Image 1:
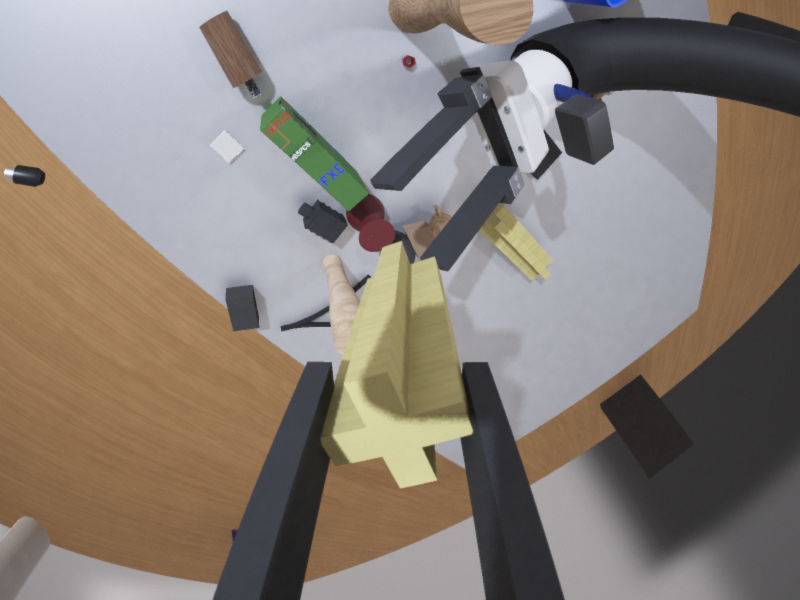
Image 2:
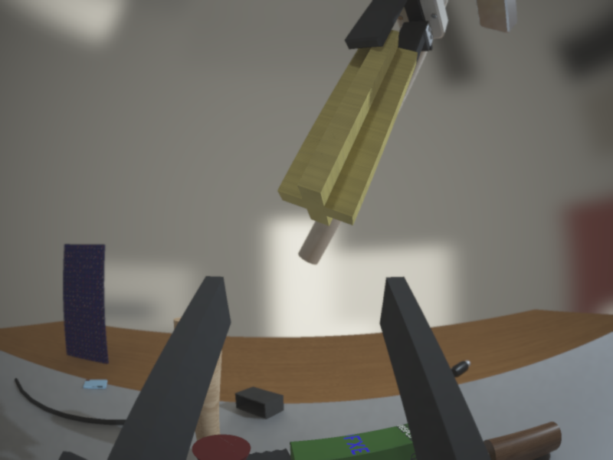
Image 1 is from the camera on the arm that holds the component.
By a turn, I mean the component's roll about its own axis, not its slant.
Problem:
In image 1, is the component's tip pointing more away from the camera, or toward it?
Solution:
away
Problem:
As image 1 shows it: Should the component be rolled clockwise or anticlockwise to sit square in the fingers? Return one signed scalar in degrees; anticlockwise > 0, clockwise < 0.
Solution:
-19.3
